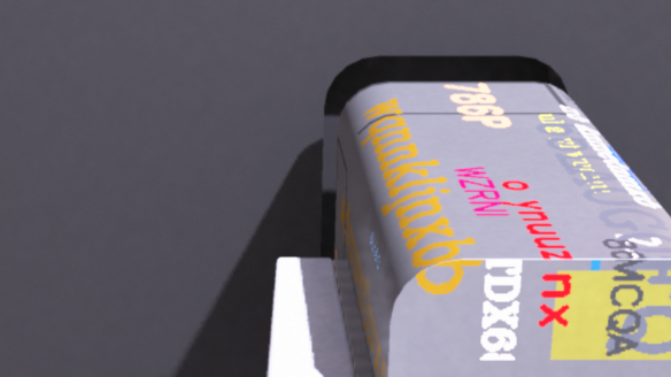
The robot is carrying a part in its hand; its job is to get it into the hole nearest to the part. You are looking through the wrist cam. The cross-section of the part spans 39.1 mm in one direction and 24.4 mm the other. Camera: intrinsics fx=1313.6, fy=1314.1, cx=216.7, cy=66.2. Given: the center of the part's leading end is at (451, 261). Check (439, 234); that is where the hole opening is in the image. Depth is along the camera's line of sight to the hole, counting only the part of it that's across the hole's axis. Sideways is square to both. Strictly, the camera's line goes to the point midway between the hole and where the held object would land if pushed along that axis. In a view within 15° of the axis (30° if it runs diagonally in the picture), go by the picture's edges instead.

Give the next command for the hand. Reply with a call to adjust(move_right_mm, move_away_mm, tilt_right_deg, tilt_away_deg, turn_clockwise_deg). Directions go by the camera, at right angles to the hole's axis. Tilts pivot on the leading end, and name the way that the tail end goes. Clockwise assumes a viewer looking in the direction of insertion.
adjust(-0.1, 0.2, 0, 0, 0)

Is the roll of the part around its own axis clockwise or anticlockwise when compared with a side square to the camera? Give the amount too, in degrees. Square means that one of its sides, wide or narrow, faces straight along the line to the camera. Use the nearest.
23° clockwise

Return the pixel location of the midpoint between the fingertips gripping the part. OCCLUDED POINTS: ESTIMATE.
(477, 305)

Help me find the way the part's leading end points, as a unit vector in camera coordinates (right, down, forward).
[0.00, -0.28, 0.96]

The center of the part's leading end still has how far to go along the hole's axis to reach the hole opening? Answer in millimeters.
7.3 mm

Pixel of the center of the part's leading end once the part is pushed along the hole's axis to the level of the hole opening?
(440, 232)
